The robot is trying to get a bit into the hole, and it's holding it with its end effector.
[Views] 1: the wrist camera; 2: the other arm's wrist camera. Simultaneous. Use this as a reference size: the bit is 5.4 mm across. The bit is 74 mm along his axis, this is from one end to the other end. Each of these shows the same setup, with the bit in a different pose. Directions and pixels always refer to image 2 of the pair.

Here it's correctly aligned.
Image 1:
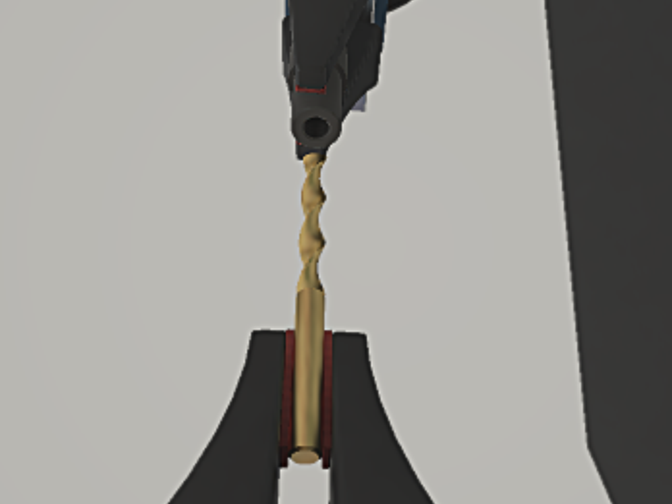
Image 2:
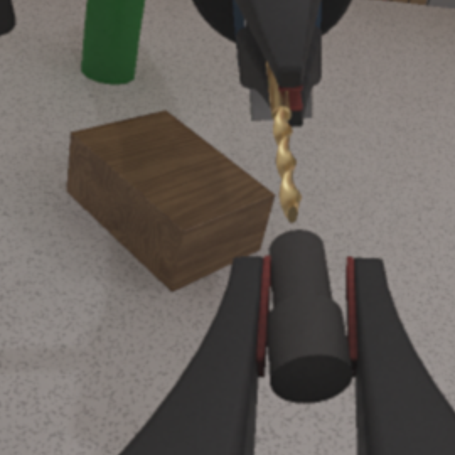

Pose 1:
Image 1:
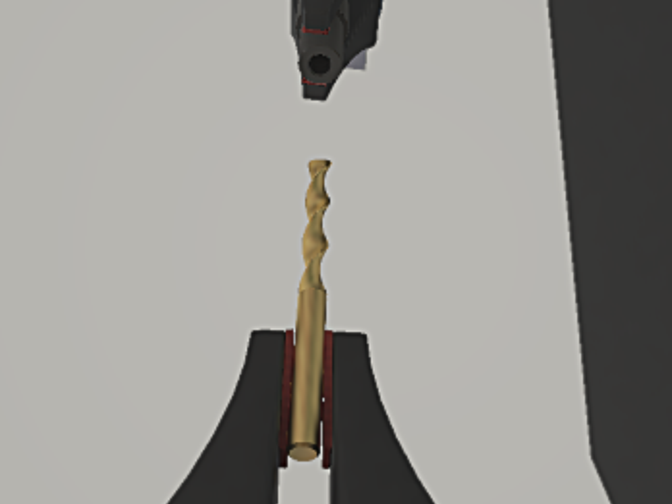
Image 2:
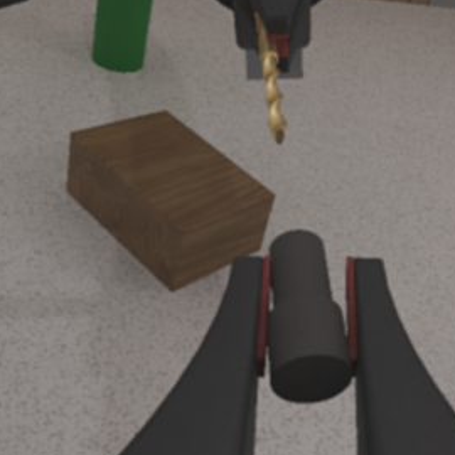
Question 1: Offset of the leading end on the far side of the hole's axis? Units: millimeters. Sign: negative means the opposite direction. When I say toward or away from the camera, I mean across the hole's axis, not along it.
1.0

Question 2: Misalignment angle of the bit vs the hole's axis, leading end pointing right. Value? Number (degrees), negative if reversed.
1

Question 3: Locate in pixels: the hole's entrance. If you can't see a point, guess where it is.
[296, 248]

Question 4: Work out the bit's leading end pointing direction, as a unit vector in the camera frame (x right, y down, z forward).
[0.15, 0.64, -0.75]

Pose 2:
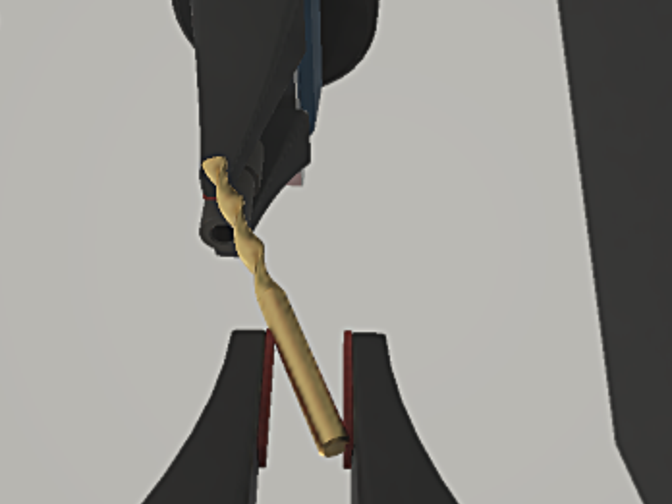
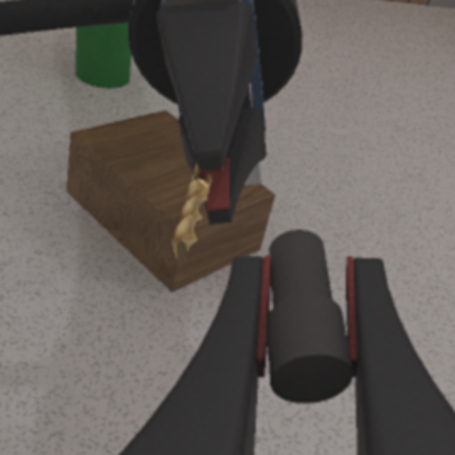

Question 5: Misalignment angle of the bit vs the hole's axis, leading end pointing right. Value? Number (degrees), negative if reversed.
-2

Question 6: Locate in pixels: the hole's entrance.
[296, 248]

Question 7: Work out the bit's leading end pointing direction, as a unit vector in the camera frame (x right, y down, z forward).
[0.11, 0.31, -0.94]

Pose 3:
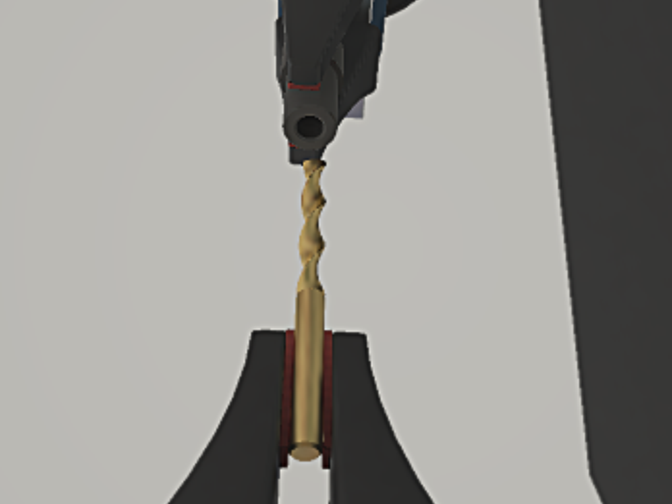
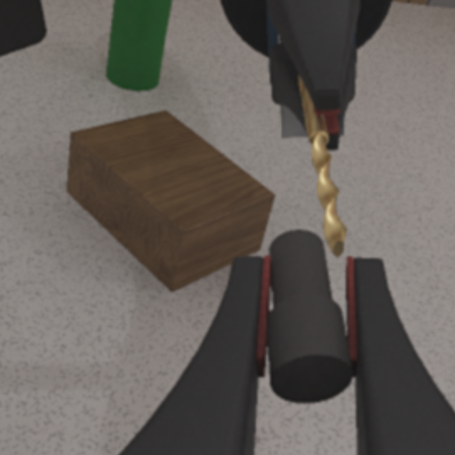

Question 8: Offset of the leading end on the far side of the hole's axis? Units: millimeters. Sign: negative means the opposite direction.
2.4

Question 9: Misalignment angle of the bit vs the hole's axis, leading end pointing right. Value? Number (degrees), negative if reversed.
0

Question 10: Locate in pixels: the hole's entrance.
[296, 248]

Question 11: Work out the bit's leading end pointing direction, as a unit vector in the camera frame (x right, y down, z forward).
[0.14, 0.63, -0.76]
